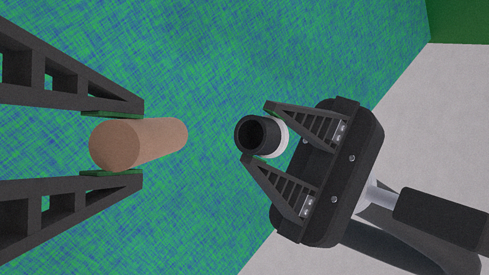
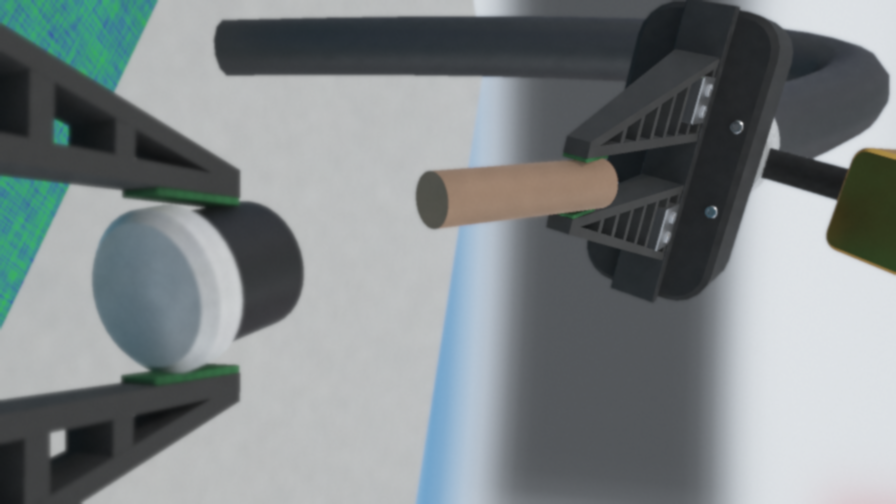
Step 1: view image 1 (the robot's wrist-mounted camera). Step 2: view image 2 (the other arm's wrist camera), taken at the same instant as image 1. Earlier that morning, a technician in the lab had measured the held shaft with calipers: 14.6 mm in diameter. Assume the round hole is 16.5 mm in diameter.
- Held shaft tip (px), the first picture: [170, 134]
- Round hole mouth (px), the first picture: [249, 134]
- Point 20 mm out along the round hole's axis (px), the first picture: [228, 131]
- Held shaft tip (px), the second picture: [431, 200]
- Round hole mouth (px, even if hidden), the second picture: [252, 264]
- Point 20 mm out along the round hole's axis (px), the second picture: [319, 244]
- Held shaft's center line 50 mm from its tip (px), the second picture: [576, 185]
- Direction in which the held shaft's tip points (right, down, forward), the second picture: [-0.82, 0.12, -0.56]
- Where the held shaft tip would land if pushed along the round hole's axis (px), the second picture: [266, 244]
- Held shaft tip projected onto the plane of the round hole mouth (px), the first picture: [252, 142]
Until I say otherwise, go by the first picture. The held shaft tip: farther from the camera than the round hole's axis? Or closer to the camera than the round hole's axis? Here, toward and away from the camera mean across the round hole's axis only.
Closer
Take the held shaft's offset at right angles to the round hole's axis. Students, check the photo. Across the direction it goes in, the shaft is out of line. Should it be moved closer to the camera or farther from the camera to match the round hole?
Farther
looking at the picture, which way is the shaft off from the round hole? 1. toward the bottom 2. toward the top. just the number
1
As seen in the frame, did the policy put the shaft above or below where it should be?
Below
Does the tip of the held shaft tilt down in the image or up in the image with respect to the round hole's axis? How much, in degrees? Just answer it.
Up, 4°
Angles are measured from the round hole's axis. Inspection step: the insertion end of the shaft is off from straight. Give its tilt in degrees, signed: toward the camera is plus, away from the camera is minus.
-29°
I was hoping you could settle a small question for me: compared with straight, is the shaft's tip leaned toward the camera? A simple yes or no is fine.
No
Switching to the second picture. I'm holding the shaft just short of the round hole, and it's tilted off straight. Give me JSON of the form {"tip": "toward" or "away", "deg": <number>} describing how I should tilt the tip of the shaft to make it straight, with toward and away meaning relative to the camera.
{"tip": "toward", "deg": 29}
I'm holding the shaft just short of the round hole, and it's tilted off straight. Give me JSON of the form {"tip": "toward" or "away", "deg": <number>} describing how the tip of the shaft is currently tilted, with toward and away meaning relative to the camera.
{"tip": "away", "deg": 29}
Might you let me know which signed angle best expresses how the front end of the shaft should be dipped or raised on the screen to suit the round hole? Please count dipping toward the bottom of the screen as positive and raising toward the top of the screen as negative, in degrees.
+8°
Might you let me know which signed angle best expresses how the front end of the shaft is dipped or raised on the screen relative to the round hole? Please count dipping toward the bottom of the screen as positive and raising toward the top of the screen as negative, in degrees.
-8°
